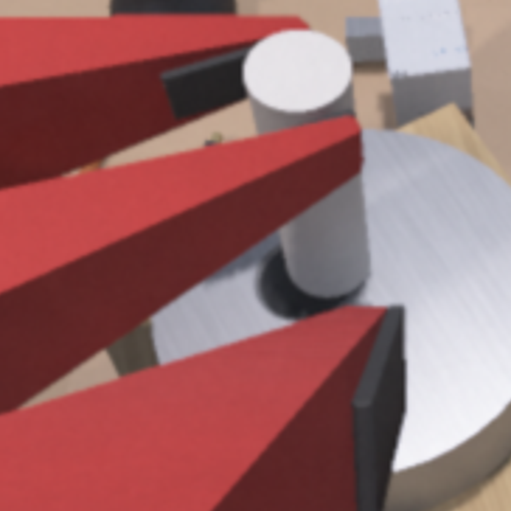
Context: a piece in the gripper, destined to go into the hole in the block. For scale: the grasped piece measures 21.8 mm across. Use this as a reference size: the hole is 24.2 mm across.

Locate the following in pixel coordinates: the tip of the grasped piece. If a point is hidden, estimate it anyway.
[329, 263]
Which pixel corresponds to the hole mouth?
[304, 278]
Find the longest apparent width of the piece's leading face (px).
75
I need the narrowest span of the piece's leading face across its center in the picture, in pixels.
62
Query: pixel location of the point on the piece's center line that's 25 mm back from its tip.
[320, 208]
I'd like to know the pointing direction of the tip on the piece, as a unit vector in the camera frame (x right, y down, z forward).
[-0.05, 0.47, 0.88]
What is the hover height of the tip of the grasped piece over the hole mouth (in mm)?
1.2
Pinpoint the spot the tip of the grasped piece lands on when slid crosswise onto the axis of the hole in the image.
[303, 275]
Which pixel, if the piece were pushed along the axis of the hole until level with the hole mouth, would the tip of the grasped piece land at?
[330, 266]
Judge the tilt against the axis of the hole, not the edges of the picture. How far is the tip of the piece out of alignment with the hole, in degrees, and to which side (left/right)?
4 degrees, left
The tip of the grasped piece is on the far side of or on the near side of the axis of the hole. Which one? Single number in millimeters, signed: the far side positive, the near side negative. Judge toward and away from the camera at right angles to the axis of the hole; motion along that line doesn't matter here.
1.2
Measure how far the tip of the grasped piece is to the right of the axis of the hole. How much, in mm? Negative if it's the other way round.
7.5
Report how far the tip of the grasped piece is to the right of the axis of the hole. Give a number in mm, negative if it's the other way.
7.5
